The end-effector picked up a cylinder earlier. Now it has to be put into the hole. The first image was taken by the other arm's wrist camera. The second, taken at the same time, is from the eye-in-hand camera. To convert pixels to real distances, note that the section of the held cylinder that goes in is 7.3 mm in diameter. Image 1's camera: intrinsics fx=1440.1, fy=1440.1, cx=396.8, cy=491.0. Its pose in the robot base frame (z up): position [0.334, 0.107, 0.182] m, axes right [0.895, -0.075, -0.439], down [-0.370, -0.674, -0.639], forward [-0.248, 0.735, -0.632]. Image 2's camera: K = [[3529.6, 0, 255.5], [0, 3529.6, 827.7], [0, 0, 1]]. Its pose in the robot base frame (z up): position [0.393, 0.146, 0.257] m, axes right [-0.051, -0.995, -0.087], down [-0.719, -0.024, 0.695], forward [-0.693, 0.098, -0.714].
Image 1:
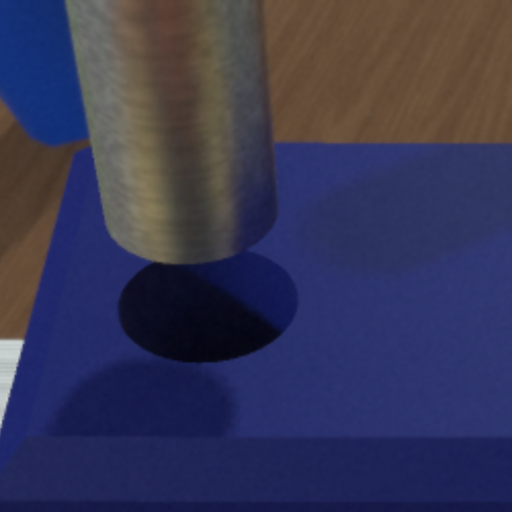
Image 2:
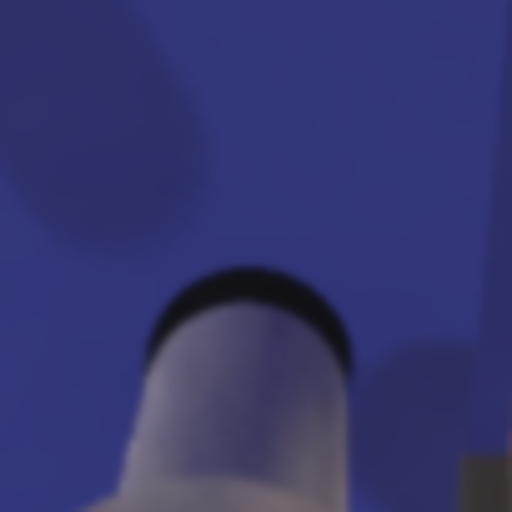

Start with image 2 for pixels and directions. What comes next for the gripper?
It's lined up and straight, so slide it straight in.

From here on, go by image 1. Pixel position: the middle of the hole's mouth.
(208, 302)

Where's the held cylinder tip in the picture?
(192, 210)

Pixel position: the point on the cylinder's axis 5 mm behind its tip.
(179, 105)

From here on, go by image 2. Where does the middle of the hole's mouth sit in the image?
(249, 372)

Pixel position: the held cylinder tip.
(245, 404)

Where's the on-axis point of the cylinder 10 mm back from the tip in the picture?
(238, 463)

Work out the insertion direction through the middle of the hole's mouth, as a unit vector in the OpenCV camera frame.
[0.02, -0.31, 0.95]

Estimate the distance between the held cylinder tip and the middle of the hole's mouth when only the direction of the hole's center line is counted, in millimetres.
5.0

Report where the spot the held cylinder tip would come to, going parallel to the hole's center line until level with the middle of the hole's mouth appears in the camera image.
(248, 377)

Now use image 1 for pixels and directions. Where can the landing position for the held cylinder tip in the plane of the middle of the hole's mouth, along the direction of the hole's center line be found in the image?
(203, 302)
